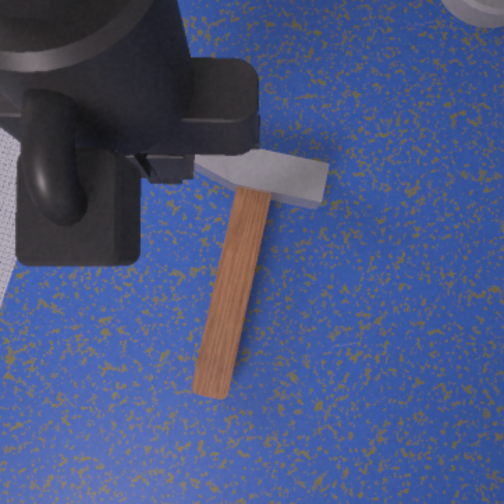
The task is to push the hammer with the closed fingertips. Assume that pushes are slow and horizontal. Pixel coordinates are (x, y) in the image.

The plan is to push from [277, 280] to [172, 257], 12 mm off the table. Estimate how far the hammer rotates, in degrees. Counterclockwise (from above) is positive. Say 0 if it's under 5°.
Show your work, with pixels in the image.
In the image, it goes mostly left.
The center of mass is at [260, 184].
The push's line passes below the center of mass.
Pushing left, below the center of mass, turns it clockwise.
Answer: -46
